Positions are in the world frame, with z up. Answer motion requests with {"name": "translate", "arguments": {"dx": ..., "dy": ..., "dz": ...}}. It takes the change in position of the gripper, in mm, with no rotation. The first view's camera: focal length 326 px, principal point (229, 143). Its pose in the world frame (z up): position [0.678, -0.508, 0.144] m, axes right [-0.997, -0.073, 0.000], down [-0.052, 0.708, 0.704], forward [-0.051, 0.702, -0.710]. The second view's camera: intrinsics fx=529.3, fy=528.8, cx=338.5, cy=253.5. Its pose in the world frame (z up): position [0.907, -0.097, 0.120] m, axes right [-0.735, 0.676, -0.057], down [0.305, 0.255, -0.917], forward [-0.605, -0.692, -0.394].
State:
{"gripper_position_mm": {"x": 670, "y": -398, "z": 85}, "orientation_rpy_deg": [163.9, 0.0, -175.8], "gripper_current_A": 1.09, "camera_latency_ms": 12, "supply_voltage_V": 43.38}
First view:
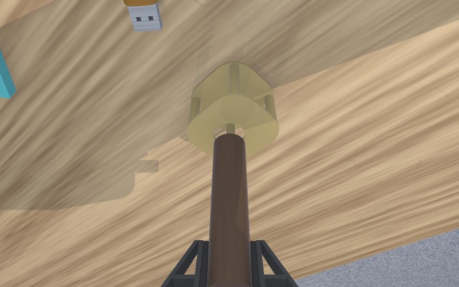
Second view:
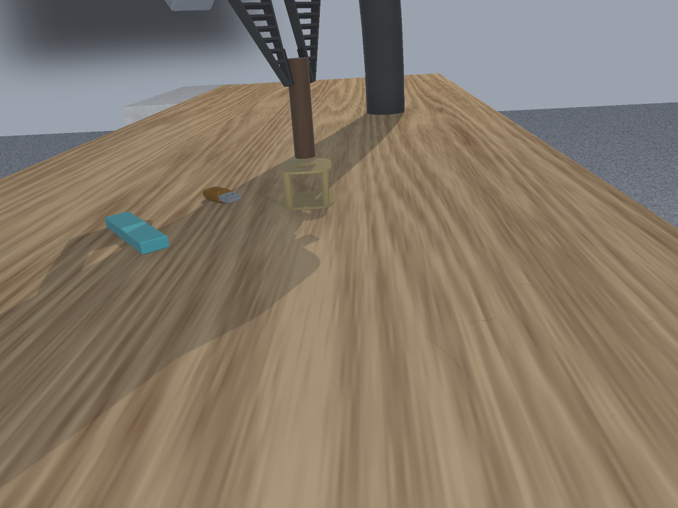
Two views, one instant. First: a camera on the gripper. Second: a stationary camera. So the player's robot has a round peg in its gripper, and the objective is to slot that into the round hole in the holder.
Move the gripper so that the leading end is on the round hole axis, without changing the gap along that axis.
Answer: {"name": "translate", "arguments": {"dx": 0, "dy": 0, "dz": 0}}
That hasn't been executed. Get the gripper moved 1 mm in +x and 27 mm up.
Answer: {"name": "translate", "arguments": {"dx": 1, "dy": 0, "dz": 27}}
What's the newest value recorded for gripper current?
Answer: 1.09 A
